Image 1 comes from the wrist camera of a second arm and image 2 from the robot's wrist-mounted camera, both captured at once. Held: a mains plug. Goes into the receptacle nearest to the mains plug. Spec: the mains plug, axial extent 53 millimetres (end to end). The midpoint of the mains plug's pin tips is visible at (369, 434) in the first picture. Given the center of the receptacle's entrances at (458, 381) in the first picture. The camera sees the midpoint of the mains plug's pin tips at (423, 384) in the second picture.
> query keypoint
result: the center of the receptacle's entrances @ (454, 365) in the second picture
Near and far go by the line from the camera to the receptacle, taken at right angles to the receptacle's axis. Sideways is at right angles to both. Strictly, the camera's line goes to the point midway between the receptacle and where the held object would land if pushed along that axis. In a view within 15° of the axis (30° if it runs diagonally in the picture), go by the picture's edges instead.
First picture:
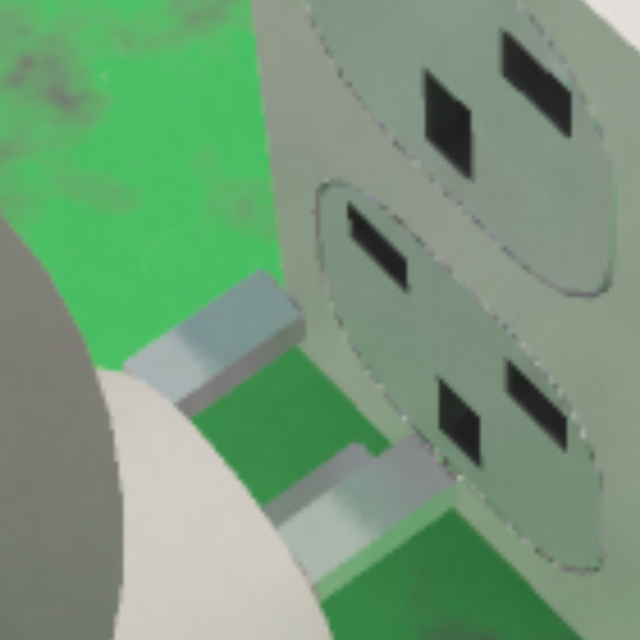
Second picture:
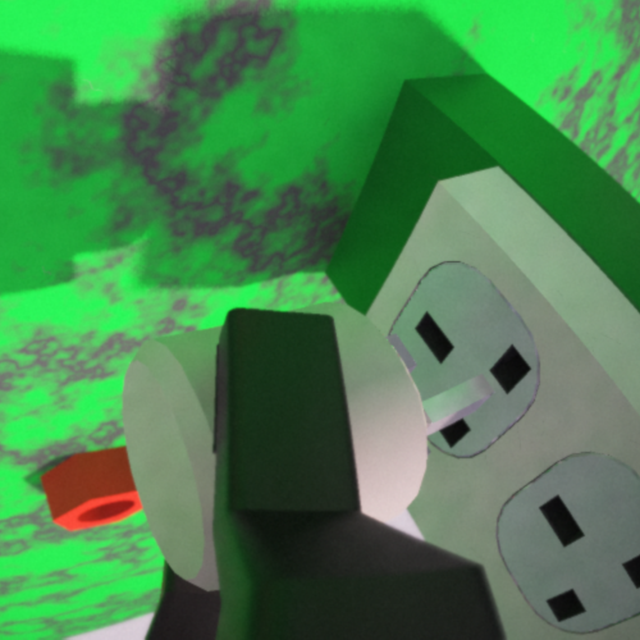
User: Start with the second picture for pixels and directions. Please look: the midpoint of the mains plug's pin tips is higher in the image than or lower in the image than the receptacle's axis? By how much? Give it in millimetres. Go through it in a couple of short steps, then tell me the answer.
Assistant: Tip at (423, 384), receptacle at (454, 365)
Gap along the axis ≈ 10.1 mm
Pushed straight in, it lands at (457, 366)
Its miss has a component of 3.0 px toward the bottom of the picture
Scale that way ≈ 4.79 px/mm
Offset = 3.0 / 4.79 = 0.6 mm
Final answer: 0.6 mm lower
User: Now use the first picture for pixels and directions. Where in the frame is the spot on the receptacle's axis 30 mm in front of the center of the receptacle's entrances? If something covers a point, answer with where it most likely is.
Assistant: (202, 568)
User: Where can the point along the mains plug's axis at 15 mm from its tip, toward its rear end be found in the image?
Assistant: (238, 527)
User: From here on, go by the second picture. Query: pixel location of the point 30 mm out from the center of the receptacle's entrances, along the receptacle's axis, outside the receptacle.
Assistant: (338, 419)
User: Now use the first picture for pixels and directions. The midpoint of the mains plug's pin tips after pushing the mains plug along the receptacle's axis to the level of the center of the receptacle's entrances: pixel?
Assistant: (454, 372)
